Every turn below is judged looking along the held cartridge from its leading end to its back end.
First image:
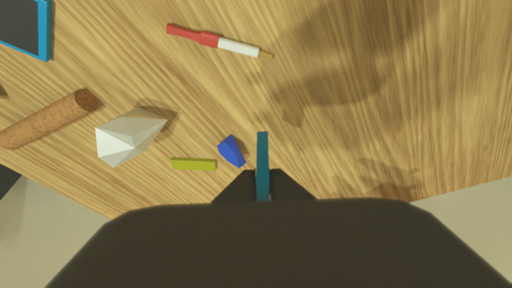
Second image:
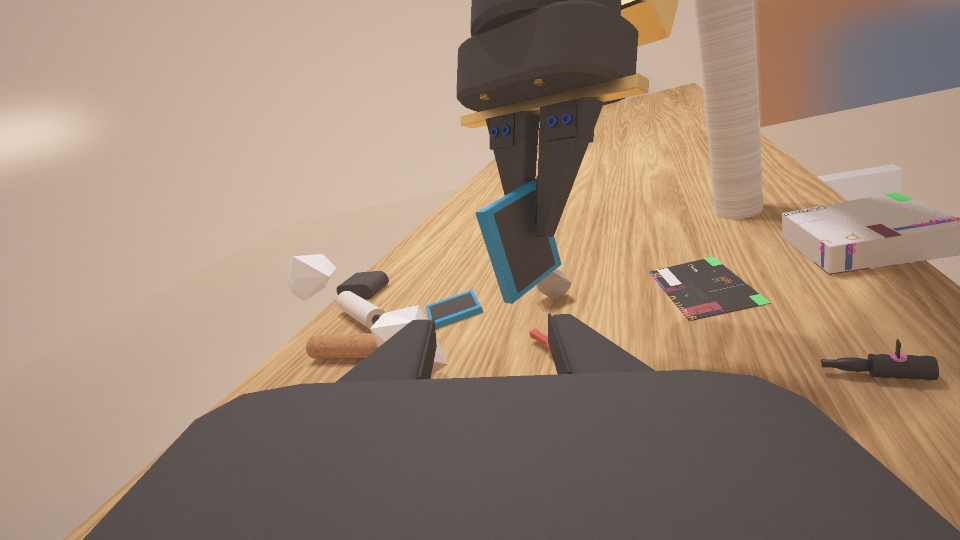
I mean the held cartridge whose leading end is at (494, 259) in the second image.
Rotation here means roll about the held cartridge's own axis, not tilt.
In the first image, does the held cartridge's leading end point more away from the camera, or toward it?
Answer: away
